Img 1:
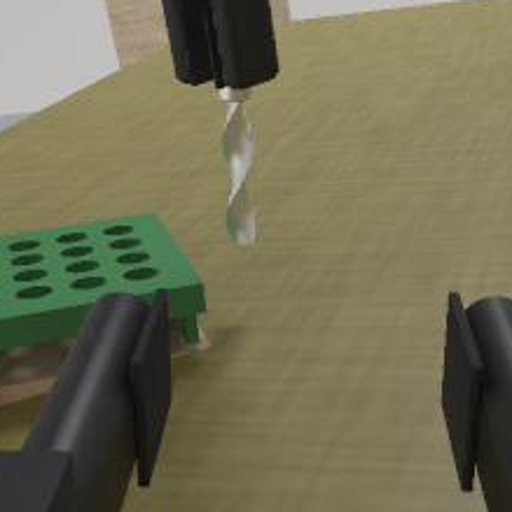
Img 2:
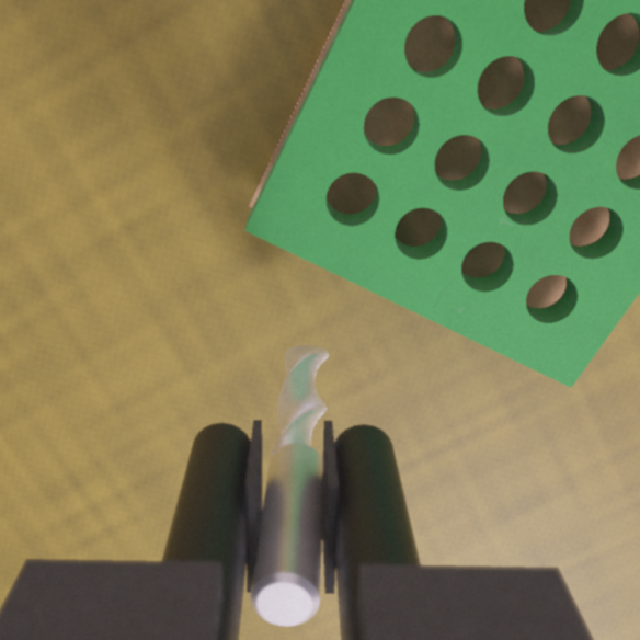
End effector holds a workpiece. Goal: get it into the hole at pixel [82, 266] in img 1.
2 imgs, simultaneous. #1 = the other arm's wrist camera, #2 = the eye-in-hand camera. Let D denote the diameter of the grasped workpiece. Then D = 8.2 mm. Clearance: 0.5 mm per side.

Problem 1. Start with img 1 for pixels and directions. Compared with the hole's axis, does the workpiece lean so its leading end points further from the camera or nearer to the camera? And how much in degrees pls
1.0 degrees further
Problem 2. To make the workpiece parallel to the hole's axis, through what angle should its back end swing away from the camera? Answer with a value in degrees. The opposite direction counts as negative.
1.0
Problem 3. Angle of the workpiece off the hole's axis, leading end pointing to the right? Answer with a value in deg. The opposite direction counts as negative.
-2.9
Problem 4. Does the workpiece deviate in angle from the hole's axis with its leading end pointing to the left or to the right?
left
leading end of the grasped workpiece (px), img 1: (241, 240)
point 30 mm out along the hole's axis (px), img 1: (64, 156)
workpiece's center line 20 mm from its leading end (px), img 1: (238, 167)
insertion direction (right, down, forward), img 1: [0.08, 0.93, 0.36]
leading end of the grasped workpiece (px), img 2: (306, 354)
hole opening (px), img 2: (461, 163)
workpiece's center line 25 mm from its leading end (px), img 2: (300, 421)
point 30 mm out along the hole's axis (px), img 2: (496, 208)
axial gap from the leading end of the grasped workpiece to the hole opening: 0.0024 m
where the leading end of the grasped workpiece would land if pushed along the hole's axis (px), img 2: (306, 349)
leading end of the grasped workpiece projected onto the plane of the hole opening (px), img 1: (242, 249)
